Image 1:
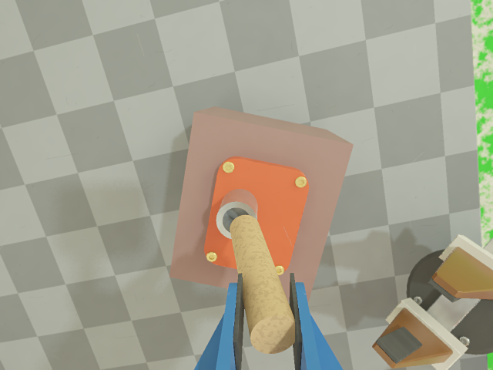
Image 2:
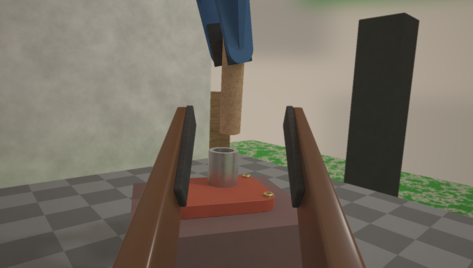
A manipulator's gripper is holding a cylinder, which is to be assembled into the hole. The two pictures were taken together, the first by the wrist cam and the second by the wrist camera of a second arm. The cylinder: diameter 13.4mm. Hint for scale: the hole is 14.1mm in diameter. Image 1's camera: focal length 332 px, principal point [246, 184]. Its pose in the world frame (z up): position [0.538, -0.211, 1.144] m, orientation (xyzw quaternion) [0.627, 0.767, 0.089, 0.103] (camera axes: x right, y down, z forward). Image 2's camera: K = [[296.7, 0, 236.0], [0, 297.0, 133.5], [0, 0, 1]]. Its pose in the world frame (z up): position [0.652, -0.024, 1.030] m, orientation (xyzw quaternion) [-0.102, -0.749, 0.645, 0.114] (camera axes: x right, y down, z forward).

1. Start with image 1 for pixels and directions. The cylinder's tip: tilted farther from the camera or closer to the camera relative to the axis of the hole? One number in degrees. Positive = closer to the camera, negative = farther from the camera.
3

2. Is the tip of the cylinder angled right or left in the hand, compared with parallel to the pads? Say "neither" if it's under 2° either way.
Left

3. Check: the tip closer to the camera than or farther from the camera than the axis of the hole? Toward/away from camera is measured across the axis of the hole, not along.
Closer

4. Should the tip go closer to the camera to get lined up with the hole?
No

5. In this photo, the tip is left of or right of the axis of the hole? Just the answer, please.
Right
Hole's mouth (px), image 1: [236, 221]
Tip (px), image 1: [244, 228]
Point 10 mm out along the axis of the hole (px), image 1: [234, 229]
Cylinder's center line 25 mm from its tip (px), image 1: [253, 258]
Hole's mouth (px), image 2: [223, 150]
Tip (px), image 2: [229, 131]
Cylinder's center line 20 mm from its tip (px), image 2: [231, 101]
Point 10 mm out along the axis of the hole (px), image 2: [224, 135]
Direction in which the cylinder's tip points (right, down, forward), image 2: [-0.05, 0.94, 0.33]
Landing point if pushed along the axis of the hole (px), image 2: [229, 151]
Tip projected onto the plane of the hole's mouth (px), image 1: [246, 217]

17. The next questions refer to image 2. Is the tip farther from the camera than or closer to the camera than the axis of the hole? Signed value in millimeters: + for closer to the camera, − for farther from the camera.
3

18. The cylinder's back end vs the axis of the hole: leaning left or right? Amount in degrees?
1° right
